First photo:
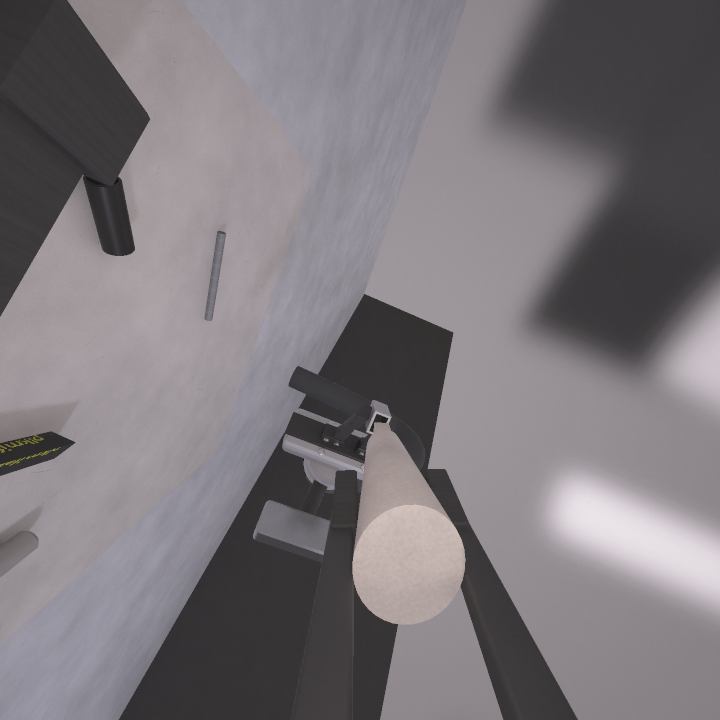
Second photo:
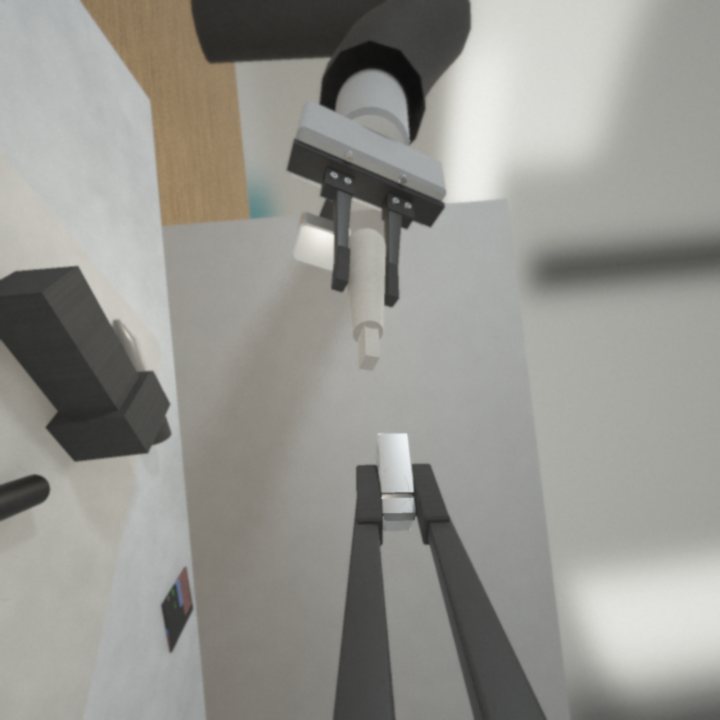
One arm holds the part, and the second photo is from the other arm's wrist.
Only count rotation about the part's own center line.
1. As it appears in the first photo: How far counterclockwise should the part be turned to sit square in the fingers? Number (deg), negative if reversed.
5
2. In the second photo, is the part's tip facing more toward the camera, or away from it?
Toward
